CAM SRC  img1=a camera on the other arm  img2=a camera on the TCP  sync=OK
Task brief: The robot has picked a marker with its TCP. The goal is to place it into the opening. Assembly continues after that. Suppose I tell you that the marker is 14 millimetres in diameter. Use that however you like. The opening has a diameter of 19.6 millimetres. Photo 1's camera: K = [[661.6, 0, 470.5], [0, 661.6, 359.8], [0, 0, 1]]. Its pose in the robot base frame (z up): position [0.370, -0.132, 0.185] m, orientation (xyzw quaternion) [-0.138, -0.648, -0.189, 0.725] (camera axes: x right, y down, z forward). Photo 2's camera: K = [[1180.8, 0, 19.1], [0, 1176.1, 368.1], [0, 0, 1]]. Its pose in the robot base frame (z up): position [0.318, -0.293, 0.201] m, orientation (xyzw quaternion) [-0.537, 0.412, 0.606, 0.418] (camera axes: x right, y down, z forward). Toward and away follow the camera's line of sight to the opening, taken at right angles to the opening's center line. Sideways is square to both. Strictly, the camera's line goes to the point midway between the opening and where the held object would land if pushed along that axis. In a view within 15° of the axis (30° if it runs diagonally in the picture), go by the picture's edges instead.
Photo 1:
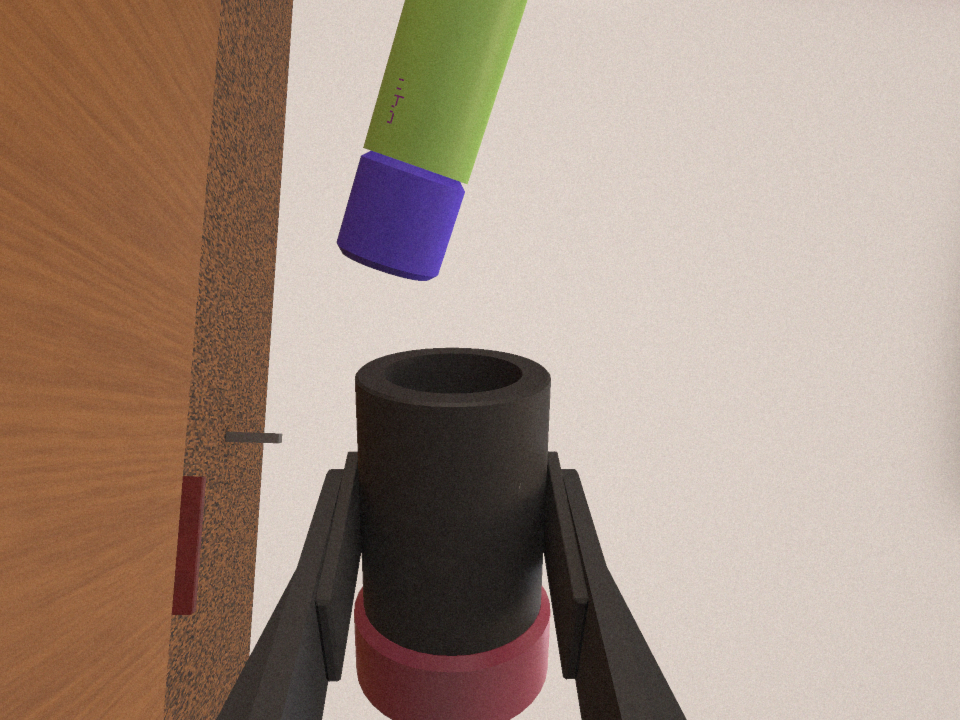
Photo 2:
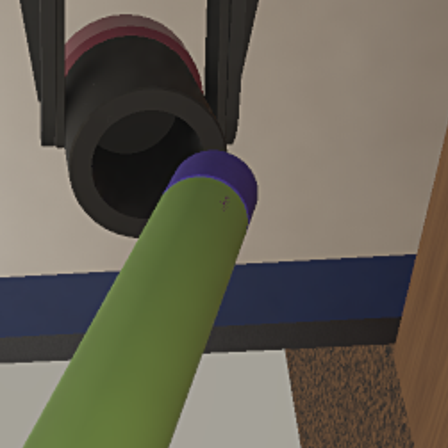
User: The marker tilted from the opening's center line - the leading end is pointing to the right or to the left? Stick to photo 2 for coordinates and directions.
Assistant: Right
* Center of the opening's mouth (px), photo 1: (453, 371)
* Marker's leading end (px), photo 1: (385, 265)
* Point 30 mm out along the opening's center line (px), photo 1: (454, 148)
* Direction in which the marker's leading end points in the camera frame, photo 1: [-0.32, 0.92, 0.24]
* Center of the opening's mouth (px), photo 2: (148, 165)
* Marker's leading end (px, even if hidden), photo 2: (215, 190)
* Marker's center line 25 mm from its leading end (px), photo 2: (187, 250)
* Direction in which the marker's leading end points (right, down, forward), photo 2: [0.29, -0.47, 0.83]
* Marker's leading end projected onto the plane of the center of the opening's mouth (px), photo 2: (201, 159)
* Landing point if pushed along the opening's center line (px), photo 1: (388, 373)
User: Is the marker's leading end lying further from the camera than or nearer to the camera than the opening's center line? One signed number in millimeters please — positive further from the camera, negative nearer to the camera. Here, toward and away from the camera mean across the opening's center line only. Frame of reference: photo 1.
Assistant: -0.6
